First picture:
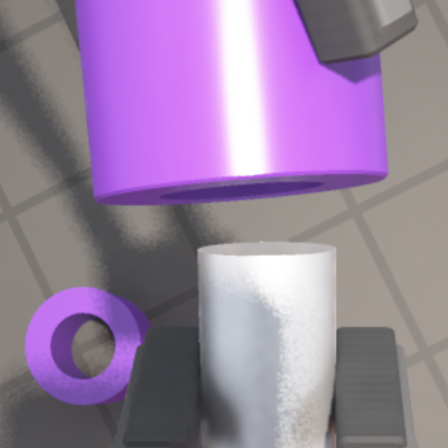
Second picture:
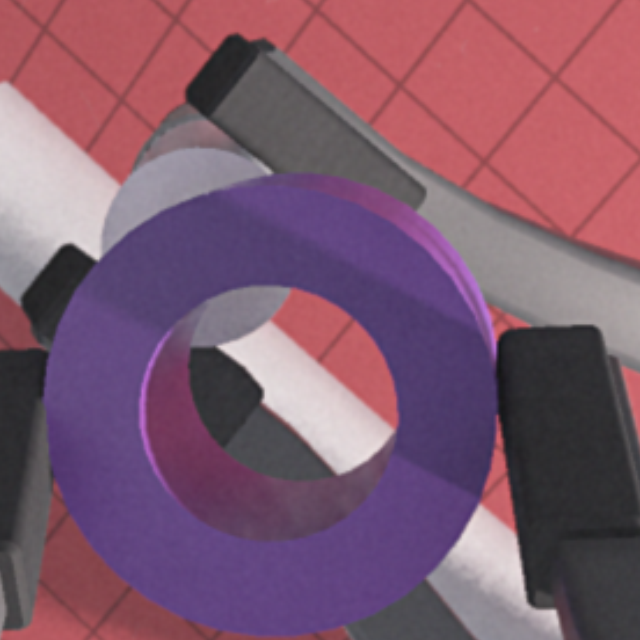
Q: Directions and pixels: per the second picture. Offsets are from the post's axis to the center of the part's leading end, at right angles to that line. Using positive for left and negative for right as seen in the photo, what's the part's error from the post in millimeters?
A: -7.3 mm
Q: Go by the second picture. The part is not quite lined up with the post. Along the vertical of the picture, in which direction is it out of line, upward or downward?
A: Downward
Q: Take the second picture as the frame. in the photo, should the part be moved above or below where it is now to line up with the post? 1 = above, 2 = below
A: 1
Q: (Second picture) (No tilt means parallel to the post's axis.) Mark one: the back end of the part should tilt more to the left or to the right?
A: right
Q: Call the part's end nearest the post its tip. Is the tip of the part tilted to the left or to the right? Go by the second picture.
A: The tip is tilted to the right.
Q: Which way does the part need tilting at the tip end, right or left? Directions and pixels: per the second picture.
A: Left
